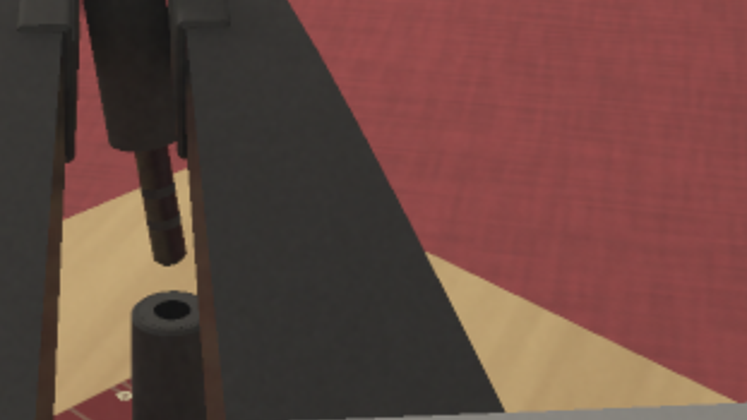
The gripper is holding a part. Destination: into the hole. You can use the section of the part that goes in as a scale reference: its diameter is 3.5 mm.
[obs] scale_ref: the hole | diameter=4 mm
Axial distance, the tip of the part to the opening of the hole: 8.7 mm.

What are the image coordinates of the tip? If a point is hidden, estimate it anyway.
(170, 260)
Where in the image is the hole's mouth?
(172, 310)
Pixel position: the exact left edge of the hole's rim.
(153, 310)
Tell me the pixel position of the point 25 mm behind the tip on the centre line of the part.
(130, 32)
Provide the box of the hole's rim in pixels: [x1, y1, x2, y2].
[153, 300, 191, 320]
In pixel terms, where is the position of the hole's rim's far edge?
(172, 300)
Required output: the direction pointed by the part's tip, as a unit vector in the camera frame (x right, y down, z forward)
[0.15, 0.96, 0.22]
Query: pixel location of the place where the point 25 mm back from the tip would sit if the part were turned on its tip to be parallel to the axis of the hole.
(168, 32)
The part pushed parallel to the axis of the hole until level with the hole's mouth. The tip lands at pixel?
(171, 336)
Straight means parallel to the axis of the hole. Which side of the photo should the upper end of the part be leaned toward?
The right.
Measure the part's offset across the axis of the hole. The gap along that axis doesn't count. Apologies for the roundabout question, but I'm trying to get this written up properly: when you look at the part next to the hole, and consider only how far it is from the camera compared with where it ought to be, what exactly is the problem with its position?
It's too close to the camera
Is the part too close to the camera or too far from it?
Too close
